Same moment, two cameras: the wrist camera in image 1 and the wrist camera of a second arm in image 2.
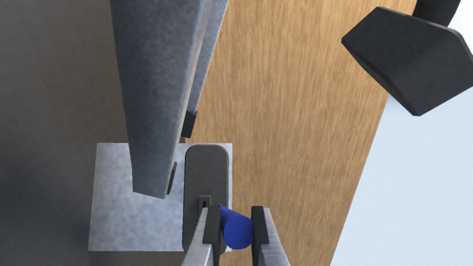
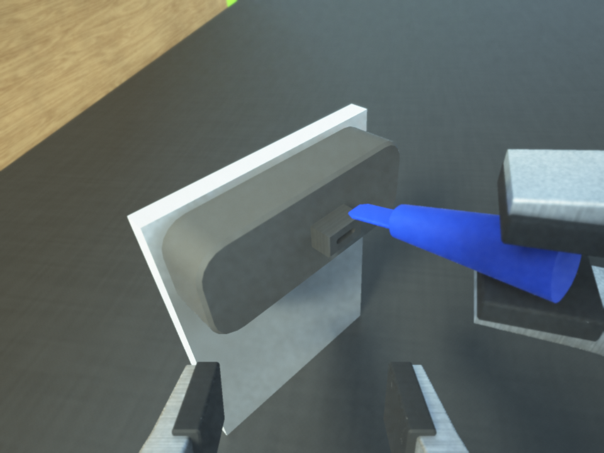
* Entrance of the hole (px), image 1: (204, 206)
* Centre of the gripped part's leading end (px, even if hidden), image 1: (218, 209)
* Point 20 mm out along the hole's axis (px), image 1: (199, 212)
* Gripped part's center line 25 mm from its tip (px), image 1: (225, 216)
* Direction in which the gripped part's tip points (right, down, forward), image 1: [-0.25, 0.12, 0.96]
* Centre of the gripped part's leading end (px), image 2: (354, 209)
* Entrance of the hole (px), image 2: (345, 235)
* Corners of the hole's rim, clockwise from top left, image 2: (336, 239), (355, 226), (354, 231), (336, 245)
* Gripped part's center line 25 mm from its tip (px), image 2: (425, 227)
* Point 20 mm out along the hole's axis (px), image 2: (396, 265)
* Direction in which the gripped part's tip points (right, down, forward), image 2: [-0.65, -0.22, 0.73]
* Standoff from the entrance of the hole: 3 mm
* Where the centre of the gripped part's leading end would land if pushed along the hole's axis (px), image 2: (348, 206)
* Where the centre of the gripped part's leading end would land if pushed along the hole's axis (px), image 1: (219, 208)

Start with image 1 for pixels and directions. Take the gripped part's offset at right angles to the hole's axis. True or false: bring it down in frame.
False

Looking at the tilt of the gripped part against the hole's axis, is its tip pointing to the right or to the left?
Left

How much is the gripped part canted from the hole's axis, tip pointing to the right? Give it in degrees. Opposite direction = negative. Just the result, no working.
-15

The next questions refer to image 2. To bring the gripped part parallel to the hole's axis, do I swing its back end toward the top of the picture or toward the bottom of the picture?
Down
